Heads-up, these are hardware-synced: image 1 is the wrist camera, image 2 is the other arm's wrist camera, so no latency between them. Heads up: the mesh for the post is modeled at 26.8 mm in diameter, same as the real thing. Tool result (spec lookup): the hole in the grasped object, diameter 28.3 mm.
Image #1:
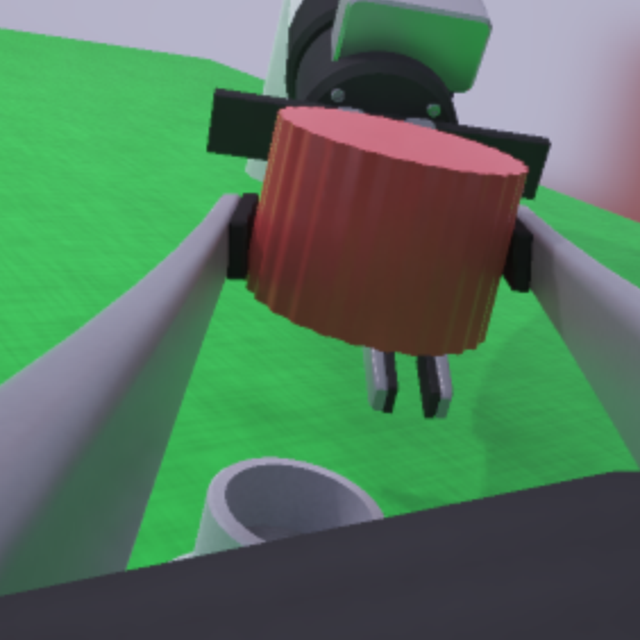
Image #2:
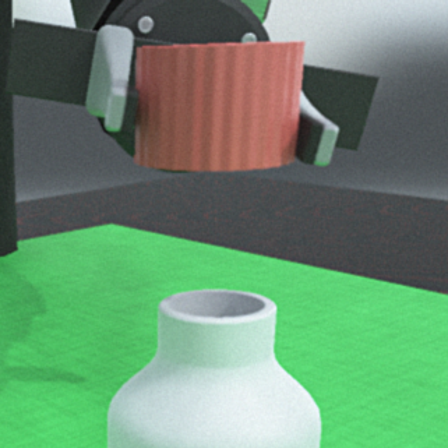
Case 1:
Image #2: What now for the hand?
Shift the grasped object 2 mm right and 1 mm toward the camera. Then guide it straight on.
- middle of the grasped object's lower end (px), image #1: (364, 300)
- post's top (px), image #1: (299, 506)
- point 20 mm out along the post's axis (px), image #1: (330, 376)
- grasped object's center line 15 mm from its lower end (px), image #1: (388, 197)
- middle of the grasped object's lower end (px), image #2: (213, 160)
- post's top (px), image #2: (216, 304)
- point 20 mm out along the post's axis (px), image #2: (220, 217)
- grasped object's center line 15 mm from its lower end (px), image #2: (217, 87)
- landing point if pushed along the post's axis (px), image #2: (207, 303)
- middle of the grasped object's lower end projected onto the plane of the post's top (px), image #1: (312, 513)
